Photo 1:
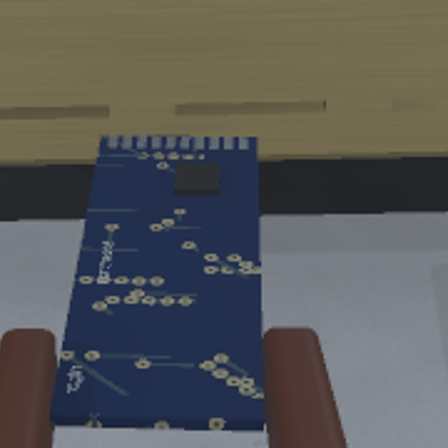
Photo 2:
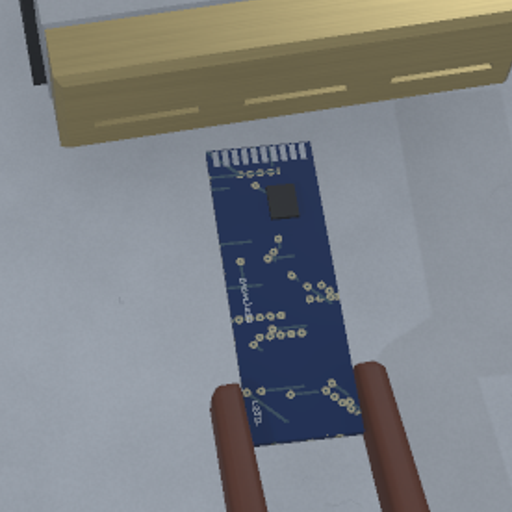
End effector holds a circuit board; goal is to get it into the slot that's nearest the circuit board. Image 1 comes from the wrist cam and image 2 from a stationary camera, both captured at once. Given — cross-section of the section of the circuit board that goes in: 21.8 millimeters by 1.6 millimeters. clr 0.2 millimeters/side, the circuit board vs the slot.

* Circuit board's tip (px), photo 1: [179, 140]
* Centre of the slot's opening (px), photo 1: [250, 108]
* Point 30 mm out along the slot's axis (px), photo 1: [264, 202]
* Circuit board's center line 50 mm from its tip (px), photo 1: [162, 345]
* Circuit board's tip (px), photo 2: [257, 147]
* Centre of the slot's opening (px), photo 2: [296, 94]
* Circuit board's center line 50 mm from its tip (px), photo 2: [296, 371]
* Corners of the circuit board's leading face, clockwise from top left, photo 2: [205, 150], [310, 140], [309, 144], [205, 154]
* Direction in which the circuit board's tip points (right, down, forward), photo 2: [-0.13, -0.91, 0.39]
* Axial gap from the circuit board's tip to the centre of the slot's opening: 11.6 mm
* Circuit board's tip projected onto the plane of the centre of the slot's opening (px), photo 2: [246, 100]
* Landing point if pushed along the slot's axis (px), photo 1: [177, 107]
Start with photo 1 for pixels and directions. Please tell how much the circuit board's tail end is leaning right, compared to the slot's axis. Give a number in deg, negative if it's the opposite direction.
-3
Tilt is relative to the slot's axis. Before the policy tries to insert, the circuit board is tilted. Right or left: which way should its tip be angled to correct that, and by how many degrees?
Left, 3 degrees
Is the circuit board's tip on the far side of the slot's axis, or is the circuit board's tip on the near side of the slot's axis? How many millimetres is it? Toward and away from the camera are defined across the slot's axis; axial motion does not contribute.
Near side, 1.4 mm
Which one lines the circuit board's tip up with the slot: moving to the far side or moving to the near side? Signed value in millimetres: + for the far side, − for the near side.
1.4
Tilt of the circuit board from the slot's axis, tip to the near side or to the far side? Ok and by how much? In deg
Near side, 1 degree
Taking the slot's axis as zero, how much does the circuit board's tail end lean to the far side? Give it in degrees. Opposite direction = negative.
1
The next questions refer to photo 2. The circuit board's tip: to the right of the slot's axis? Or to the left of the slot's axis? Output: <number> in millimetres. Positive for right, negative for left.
-10.4
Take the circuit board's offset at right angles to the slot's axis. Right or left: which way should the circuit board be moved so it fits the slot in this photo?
right
